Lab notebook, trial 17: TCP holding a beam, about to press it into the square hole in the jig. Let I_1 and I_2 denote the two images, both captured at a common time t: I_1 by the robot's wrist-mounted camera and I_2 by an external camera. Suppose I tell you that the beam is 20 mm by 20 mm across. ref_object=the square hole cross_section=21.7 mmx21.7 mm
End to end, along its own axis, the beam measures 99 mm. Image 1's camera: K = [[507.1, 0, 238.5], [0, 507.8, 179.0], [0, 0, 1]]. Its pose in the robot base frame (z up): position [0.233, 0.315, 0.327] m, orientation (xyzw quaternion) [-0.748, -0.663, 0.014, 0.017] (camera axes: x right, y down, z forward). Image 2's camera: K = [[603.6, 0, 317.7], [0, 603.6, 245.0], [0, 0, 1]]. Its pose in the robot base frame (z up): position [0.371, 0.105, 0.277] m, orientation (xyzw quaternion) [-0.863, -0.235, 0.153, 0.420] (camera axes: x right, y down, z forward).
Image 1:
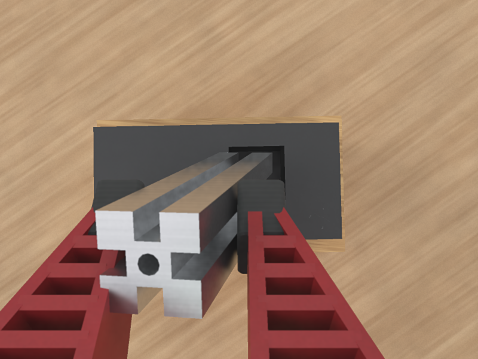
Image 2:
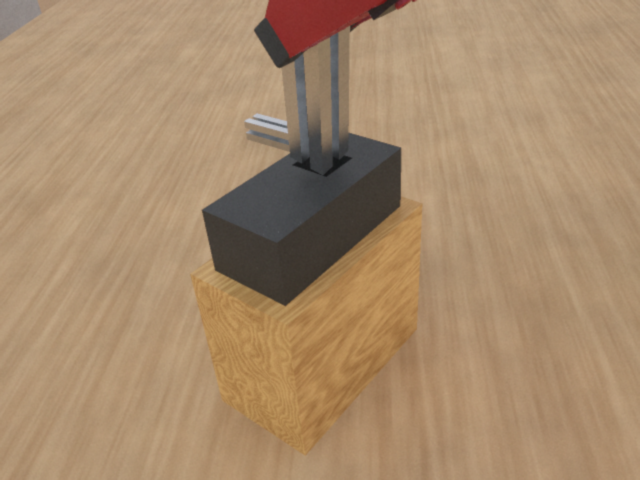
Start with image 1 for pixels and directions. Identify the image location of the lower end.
[246, 179]
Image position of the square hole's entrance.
[257, 174]
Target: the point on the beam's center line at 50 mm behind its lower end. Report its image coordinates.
[213, 207]
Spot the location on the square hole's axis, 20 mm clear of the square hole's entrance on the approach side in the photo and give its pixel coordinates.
[259, 171]
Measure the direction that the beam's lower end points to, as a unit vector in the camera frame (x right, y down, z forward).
[0.20, -0.16, 0.97]
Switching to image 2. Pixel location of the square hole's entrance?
[322, 161]
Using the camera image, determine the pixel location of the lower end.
[319, 153]
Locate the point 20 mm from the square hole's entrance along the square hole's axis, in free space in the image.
[319, 124]
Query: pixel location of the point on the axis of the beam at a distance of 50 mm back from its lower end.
[315, 67]
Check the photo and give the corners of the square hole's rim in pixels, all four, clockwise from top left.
[291, 165], [318, 147], [353, 157], [326, 177]
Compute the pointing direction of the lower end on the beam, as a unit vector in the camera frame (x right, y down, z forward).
[0.03, 0.59, 0.80]
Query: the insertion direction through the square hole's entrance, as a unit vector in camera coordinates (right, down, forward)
[0.07, 0.80, 0.60]
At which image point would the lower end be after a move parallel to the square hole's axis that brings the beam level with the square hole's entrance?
[320, 166]
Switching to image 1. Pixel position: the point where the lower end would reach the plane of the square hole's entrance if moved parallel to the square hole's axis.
[245, 179]
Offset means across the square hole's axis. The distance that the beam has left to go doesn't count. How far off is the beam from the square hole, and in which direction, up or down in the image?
2 mm down
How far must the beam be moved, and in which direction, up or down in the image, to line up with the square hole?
2 mm up
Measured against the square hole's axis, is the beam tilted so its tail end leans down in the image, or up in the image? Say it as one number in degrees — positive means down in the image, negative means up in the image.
11.8
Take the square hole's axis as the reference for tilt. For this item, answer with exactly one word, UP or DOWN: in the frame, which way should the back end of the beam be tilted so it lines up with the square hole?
UP
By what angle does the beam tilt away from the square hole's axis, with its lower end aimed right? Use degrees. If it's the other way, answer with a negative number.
11.5
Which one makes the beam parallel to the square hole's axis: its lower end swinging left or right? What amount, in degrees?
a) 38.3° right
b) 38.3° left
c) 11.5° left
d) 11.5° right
c
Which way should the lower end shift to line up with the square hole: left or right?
Right
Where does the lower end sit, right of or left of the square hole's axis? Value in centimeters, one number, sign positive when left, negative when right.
0.4
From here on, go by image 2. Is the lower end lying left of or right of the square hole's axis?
Left
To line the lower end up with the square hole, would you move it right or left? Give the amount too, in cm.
Right, 0.1 cm
